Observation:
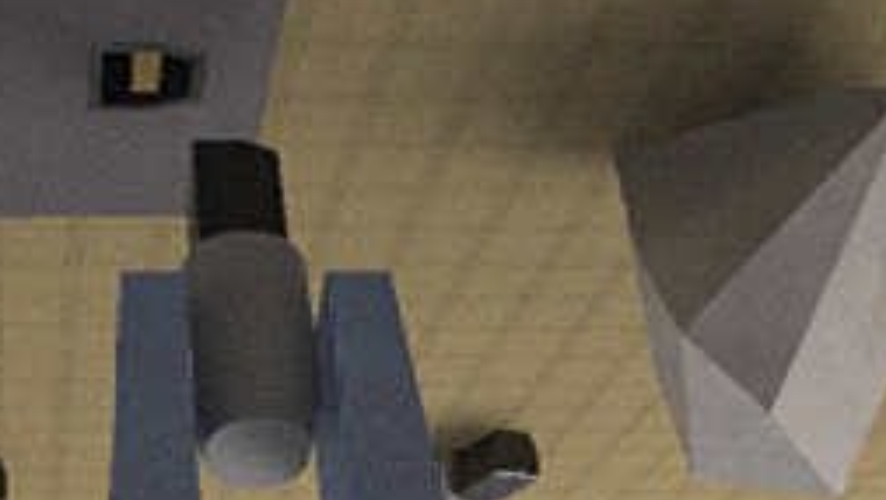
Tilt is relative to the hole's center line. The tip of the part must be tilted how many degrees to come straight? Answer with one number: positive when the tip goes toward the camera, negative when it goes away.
+19°
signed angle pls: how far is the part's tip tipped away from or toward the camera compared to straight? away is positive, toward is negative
+19°
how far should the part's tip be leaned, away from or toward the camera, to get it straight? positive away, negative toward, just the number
-19°
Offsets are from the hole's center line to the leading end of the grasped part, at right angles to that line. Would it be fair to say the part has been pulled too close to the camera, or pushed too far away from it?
pushed
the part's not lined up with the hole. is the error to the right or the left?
to the right
